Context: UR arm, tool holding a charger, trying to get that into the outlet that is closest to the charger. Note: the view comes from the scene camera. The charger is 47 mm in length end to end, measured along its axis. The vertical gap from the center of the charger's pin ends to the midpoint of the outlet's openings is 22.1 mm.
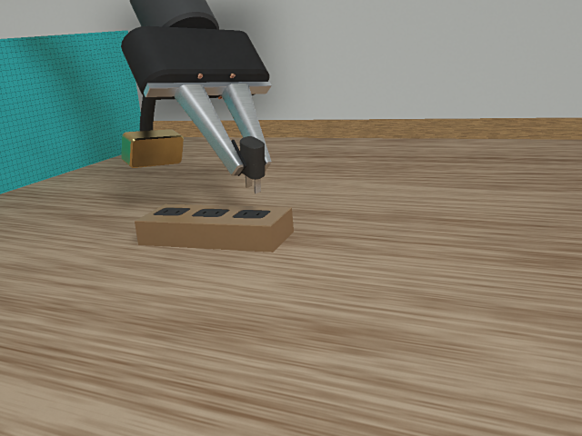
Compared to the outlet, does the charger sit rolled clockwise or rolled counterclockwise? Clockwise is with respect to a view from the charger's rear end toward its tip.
clockwise
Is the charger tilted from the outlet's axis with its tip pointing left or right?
left
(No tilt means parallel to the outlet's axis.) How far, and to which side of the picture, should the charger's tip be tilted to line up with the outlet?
4° to the right
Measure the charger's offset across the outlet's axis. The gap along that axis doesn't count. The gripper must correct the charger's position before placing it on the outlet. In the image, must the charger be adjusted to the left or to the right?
To the left
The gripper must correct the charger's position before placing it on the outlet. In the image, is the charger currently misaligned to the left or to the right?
To the right
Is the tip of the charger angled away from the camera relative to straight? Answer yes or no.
yes
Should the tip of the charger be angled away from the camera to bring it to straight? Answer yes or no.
no
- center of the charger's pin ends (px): [253, 189]
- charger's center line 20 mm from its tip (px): [252, 169]
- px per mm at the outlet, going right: 1.1
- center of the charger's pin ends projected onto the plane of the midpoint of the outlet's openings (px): [255, 213]
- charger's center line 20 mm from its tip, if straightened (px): [251, 167]
